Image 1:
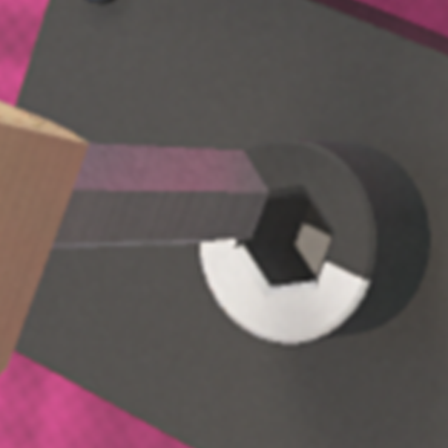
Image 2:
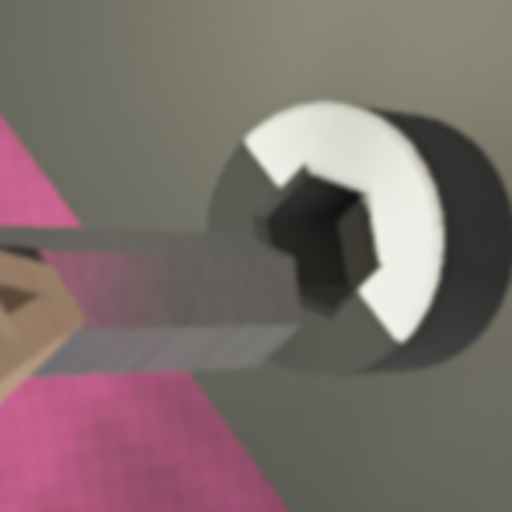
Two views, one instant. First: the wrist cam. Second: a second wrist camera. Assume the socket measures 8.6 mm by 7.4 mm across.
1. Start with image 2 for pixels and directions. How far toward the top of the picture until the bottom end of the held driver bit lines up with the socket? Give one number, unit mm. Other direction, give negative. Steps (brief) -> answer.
Tip at (252, 300), socket at (317, 239)
Gap along the axis ≈ 6.7 mm
Pushed straight in, it lands at (310, 299)
Its miss has a component of 60.2 px toward the bottom of the picture
Scale that way ≈ 16.36 px/mm
Offset = 60.2 / 16.36 = 3.7 mm
So: 3.7
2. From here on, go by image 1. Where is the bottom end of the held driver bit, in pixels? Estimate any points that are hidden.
(229, 197)
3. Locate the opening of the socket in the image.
(283, 240)
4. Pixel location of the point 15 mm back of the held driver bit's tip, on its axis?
(120, 196)
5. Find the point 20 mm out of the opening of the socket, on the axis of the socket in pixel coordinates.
(146, 244)
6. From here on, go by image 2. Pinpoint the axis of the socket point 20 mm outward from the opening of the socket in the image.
(130, 232)
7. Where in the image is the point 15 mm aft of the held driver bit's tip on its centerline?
(104, 300)
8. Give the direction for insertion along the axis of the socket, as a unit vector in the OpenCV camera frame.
[0.45, 0.00, 0.89]
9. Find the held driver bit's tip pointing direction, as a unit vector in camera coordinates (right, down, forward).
[0.45, 0.00, 0.89]
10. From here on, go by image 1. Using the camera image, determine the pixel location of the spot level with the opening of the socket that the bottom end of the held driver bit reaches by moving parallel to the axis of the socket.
(271, 197)
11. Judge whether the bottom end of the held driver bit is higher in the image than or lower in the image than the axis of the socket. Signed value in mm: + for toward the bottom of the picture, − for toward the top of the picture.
-3.5
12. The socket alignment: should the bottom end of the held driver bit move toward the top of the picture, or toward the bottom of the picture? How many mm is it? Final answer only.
Down, 3.5 mm
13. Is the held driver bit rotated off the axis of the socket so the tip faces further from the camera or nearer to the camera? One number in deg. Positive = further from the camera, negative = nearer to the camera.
0
